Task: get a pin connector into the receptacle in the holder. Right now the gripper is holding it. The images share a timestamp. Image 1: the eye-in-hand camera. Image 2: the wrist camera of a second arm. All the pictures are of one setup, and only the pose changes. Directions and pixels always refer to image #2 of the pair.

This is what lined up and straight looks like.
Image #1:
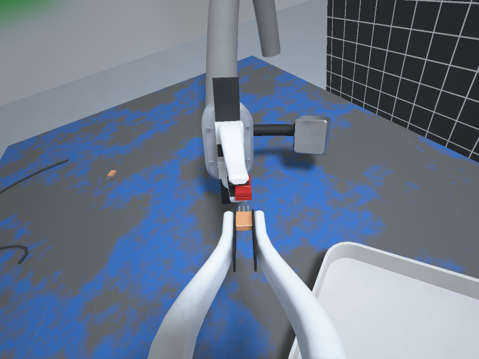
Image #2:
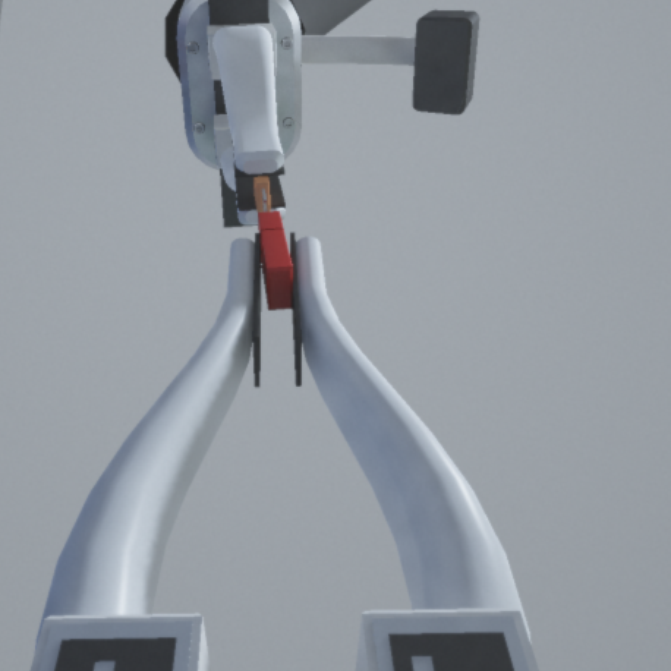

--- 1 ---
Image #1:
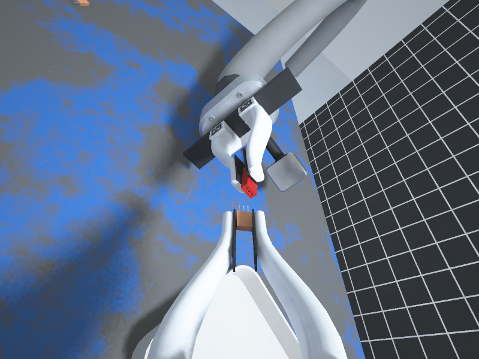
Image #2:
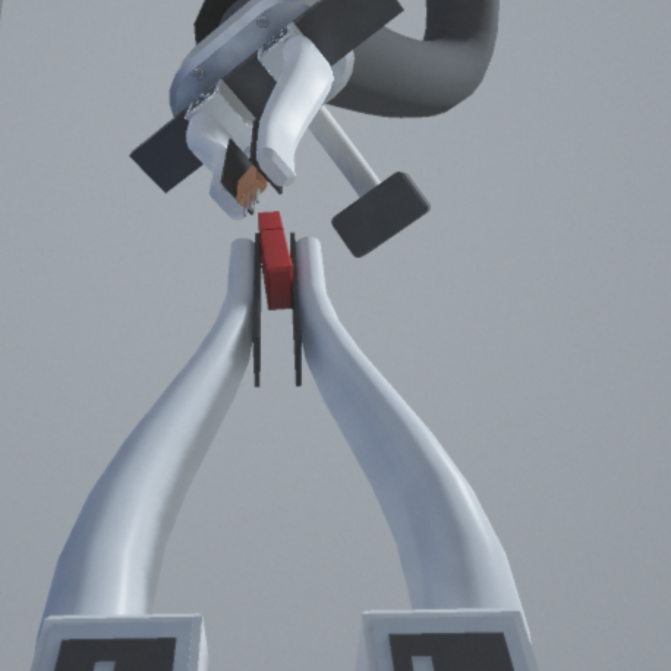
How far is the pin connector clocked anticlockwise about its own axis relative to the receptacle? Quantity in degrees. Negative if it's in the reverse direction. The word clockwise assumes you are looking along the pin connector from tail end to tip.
40.5

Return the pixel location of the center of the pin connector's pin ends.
(251, 209)

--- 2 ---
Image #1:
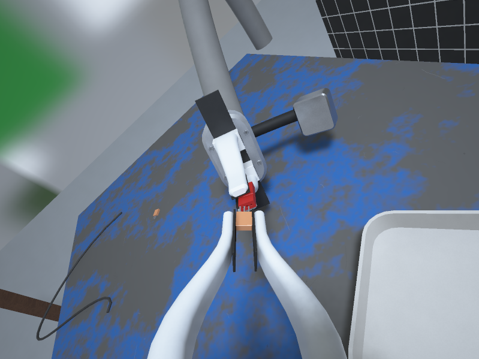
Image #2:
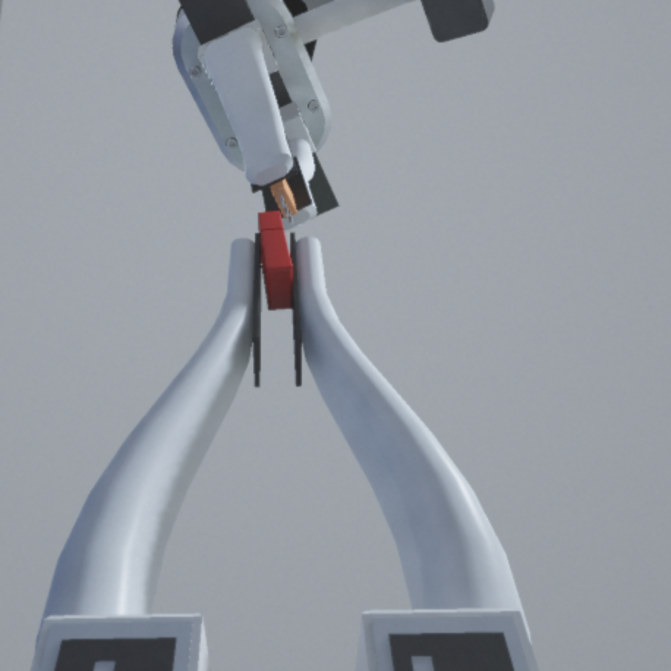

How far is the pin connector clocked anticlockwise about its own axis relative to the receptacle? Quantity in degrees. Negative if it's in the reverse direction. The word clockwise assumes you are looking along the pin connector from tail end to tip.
-22.4

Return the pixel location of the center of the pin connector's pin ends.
(287, 215)
